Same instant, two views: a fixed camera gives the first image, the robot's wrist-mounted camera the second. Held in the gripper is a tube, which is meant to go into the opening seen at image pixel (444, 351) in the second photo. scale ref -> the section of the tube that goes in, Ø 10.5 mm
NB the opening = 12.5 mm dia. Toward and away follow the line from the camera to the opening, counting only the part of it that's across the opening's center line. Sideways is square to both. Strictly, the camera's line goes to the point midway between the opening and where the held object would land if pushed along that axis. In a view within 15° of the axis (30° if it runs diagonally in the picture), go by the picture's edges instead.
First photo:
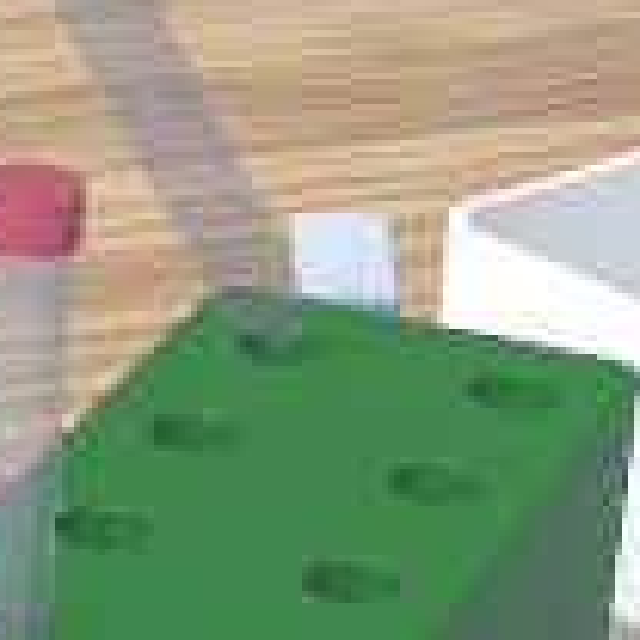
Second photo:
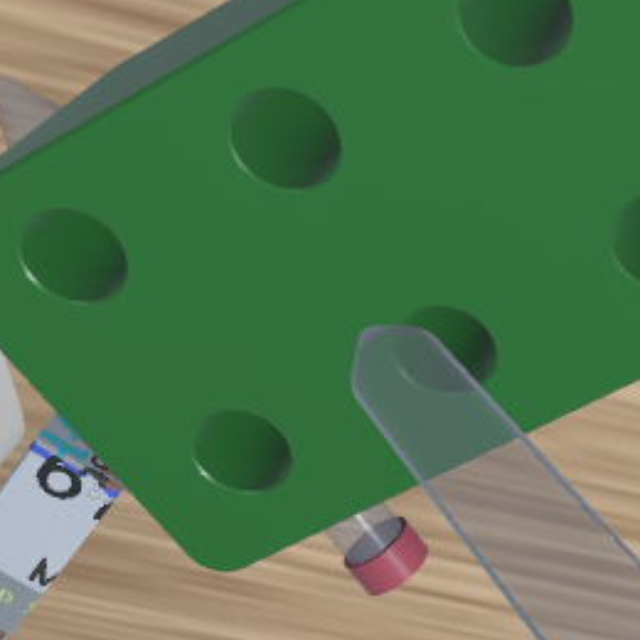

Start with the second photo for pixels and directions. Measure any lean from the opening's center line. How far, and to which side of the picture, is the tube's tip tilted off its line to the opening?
28° to the left
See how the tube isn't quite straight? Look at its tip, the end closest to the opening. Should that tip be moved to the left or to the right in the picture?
Right
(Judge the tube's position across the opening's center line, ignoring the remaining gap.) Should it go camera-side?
No.
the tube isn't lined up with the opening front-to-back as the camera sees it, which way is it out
forward, toward the camera
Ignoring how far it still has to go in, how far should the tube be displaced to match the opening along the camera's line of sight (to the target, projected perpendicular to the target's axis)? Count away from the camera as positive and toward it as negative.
+8.1 mm
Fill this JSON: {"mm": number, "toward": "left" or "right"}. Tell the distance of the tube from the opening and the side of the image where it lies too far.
{"mm": 8.1, "toward": "left"}
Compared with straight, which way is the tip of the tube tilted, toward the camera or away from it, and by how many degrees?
Away from the camera, 20°
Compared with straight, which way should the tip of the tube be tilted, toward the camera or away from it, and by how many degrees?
Toward the camera, 20°
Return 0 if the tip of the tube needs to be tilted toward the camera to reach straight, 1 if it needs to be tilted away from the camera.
0
